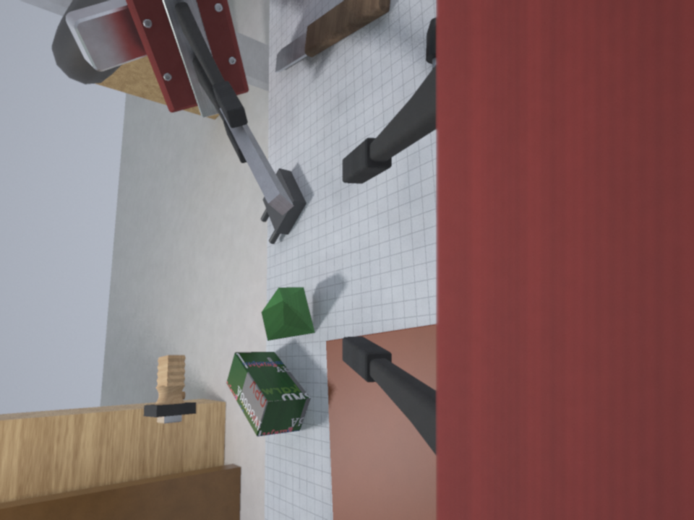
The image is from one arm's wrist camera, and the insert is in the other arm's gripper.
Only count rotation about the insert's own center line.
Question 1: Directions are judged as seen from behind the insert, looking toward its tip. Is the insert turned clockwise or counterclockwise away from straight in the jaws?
clockwise

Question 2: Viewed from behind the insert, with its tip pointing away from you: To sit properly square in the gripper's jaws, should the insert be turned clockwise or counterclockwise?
counterclockwise

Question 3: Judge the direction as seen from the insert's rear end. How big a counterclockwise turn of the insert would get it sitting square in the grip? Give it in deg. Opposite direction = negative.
29

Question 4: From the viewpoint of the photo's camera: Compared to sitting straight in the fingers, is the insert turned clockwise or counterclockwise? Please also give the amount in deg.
counterclockwise, 29°
